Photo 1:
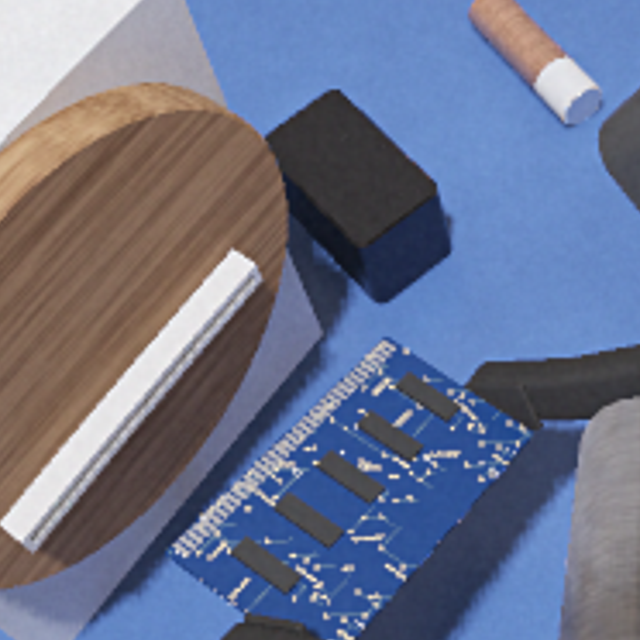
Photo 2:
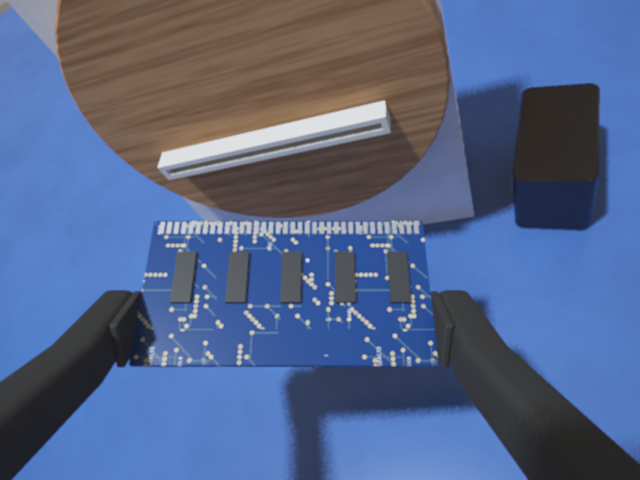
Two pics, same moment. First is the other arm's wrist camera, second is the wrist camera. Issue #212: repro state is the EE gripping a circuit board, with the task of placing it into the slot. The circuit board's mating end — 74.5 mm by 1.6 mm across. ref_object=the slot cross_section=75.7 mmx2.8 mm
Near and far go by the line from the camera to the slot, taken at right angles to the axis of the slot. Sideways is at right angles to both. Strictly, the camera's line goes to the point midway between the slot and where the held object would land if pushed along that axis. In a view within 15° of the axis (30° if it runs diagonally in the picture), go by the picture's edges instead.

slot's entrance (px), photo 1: (144,406)
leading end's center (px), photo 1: (281,439)
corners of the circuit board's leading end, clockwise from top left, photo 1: (170,546), (382,339), (381,344), (170,550)
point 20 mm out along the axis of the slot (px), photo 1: (210,454)
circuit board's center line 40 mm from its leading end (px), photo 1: (436,546)
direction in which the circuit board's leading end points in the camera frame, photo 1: [-0.84, -0.52, 0.16]
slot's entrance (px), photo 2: (267,151)
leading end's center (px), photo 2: (288,222)
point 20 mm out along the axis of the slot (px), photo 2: (259,199)
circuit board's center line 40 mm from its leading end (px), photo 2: (283,366)
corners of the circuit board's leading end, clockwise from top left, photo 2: (159,220), (416,220), (415,223), (161,223)
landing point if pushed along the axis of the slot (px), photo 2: (297,141)
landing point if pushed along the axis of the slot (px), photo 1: (175,365)
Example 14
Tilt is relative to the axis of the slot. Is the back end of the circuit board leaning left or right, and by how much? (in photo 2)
Right, 4.2°
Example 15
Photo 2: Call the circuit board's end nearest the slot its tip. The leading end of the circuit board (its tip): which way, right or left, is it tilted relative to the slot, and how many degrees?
Left, 4.2°
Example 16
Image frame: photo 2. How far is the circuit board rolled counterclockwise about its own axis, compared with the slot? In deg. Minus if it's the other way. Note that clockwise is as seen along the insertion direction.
-19.7
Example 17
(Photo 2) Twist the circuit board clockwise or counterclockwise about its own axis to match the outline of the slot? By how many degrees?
counterclockwise, 19.7°
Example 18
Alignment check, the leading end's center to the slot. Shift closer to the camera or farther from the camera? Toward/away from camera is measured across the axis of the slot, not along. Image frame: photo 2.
farther
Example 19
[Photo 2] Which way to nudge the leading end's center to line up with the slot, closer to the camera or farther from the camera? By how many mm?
farther, 6 mm
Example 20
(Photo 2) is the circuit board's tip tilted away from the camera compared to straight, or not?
no
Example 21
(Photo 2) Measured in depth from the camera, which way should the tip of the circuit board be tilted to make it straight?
Away from the camera
